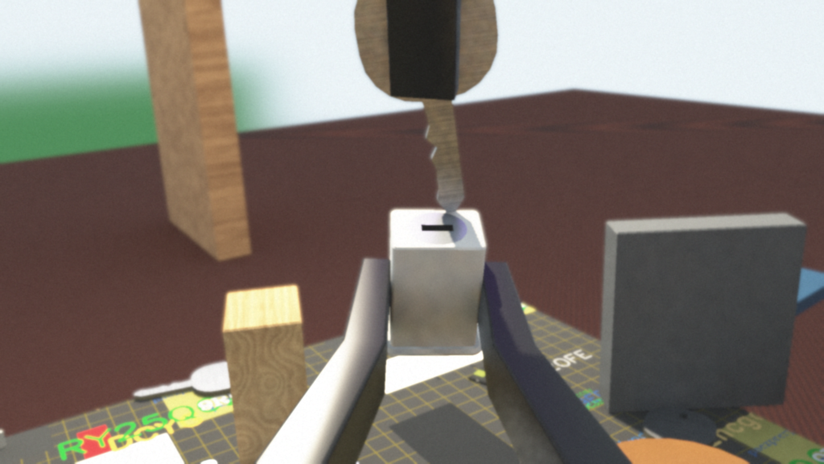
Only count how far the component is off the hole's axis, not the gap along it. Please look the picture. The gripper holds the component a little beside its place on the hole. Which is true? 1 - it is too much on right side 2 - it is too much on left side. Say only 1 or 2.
1
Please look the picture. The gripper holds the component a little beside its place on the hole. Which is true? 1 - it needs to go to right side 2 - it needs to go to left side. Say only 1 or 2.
2
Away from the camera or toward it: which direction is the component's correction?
Toward the camera.
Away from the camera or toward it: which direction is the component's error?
Away from the camera.
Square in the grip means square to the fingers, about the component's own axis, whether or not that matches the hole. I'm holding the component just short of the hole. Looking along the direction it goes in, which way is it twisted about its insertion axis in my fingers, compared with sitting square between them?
Counterclockwise
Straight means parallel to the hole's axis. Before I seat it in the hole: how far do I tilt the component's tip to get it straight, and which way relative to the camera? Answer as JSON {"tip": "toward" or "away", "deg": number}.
{"tip": "away", "deg": 4}
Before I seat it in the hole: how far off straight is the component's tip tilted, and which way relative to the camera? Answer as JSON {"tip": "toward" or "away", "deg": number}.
{"tip": "toward", "deg": 4}
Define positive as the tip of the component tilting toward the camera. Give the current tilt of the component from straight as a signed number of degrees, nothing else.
4
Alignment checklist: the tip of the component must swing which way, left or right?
left
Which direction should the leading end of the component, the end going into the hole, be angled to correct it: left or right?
left
